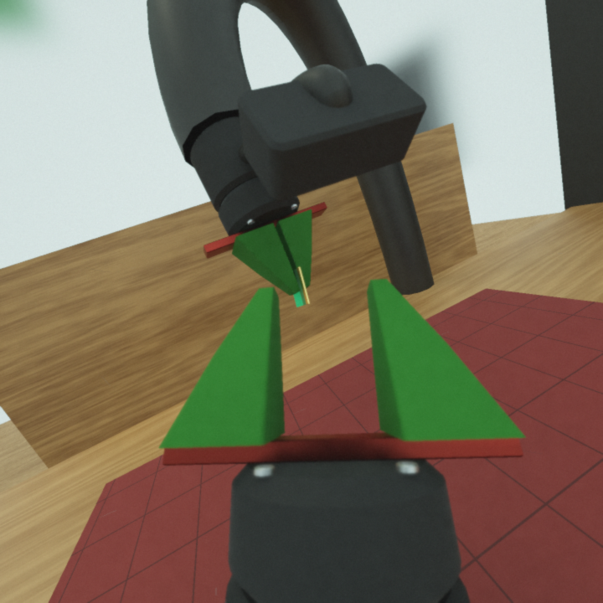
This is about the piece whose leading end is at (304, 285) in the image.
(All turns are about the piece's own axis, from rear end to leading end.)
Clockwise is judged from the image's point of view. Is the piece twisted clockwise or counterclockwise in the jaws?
Clockwise
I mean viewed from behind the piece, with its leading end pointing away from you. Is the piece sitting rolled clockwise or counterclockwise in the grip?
Counterclockwise
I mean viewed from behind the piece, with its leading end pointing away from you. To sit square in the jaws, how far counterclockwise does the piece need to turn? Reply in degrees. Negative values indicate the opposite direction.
-11
